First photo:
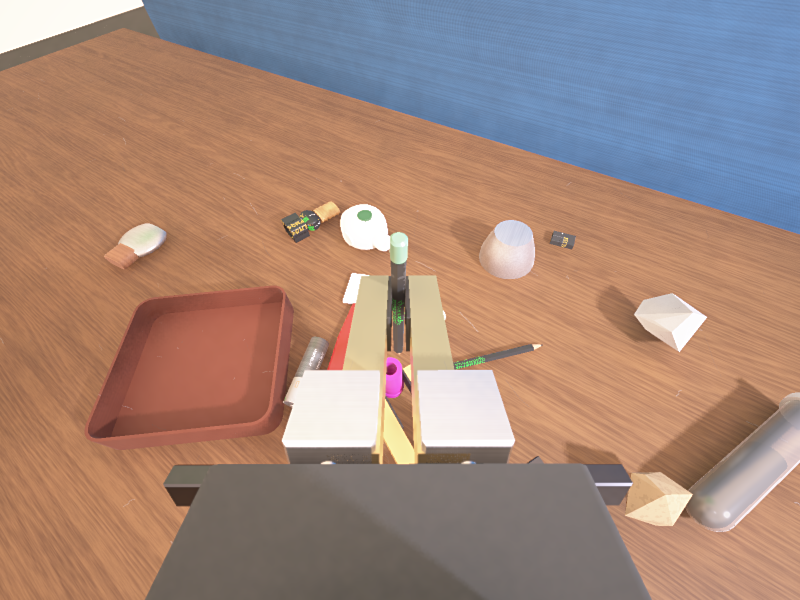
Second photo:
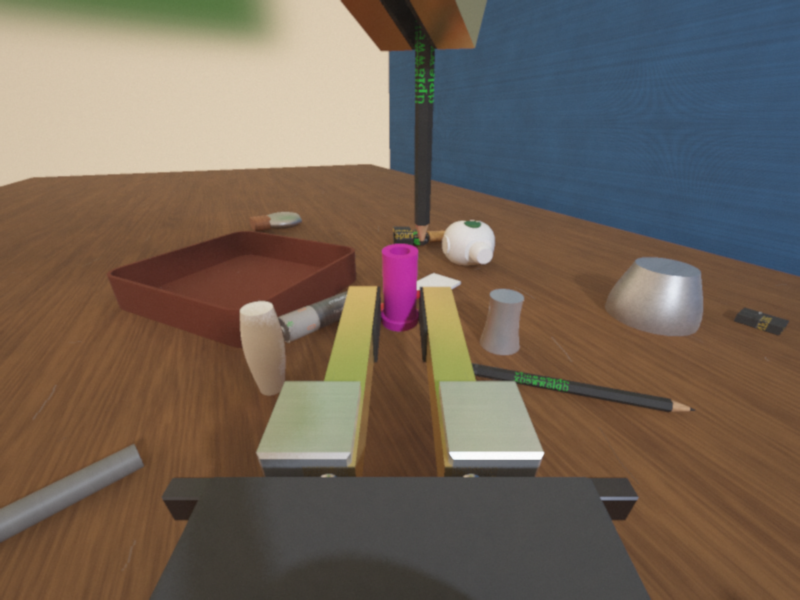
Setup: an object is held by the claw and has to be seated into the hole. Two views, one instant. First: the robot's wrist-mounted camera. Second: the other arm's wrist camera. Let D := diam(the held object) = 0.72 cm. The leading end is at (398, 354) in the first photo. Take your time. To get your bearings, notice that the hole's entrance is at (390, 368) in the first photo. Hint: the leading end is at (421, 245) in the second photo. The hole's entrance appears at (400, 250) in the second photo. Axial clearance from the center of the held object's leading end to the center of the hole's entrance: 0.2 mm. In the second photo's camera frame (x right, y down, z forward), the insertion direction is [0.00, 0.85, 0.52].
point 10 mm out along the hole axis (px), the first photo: (389, 363)
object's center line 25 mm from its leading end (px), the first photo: (398, 341)
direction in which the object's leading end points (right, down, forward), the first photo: [0.00, 0.47, 0.88]
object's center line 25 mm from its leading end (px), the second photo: (422, 193)
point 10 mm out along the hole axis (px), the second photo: (400, 230)
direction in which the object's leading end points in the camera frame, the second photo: [0.02, 0.82, 0.57]
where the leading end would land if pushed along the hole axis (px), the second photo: (421, 245)
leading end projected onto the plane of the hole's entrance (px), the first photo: (398, 354)
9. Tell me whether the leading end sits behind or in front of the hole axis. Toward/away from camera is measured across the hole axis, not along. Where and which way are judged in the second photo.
behind
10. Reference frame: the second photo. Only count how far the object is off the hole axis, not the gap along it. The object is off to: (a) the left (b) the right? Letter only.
b
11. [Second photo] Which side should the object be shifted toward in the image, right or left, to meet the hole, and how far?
Left, 10.2 mm
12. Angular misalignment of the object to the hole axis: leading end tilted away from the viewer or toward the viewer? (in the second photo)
away
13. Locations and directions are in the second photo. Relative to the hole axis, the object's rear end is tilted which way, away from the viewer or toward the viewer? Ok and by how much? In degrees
toward, 2.9°
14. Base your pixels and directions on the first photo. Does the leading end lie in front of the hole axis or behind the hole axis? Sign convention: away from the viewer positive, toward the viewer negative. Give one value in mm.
10.4
